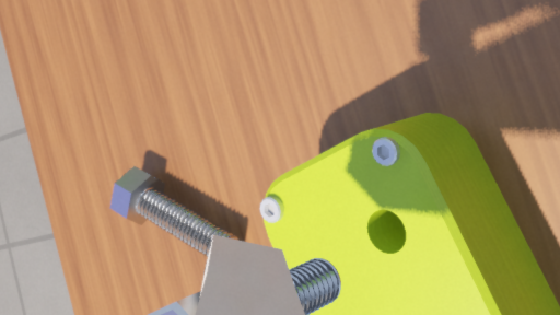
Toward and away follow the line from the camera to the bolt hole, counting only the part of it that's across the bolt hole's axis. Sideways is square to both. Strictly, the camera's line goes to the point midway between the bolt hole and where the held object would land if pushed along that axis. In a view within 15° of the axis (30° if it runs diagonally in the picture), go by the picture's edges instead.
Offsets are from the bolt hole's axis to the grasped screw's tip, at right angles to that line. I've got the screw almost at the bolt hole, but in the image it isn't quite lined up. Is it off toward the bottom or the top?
bottom
